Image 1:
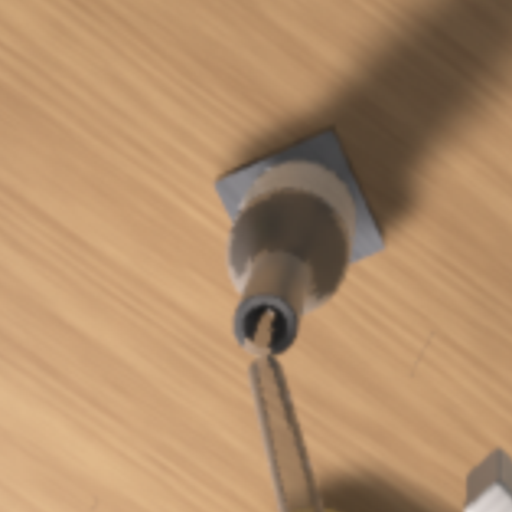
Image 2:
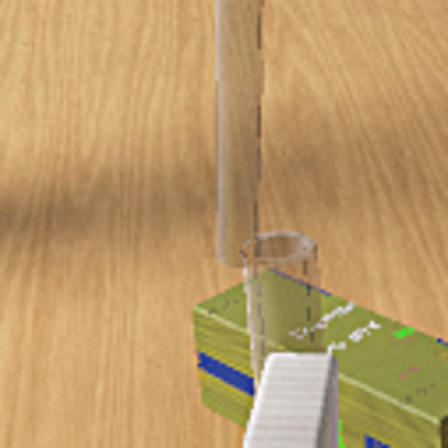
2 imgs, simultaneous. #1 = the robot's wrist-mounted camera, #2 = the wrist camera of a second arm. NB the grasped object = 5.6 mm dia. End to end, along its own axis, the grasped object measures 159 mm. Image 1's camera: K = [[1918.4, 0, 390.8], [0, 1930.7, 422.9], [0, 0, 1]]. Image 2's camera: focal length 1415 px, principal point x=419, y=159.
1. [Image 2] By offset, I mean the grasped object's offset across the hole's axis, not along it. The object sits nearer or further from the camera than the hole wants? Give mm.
Nearer, 4.4 mm.
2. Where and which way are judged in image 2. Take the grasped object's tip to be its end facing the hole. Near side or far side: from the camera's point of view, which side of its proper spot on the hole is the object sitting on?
Near side
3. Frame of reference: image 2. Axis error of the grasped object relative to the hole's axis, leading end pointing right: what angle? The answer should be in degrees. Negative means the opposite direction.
-5
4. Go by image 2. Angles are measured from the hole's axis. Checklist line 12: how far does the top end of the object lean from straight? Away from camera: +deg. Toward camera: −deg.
-7°
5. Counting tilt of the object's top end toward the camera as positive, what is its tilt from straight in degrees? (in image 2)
7°
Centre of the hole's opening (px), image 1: x=265, y=326
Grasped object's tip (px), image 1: x=265, y=373
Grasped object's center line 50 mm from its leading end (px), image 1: x=292, y=475
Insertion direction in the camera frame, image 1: [0.02, -0.30, 0.96]
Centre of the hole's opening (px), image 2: x=279, y=246
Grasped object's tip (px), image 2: x=237, y=256
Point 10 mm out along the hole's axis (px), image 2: x=273, y=180
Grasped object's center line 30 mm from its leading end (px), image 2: x=240, y=54
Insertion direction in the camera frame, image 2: [0.03, 0.92, 0.40]
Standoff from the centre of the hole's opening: 1.3 mm
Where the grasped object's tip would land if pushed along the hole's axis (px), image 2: x=238, y=264
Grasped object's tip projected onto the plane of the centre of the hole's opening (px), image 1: x=266, y=371
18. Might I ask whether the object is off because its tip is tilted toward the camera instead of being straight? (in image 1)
No
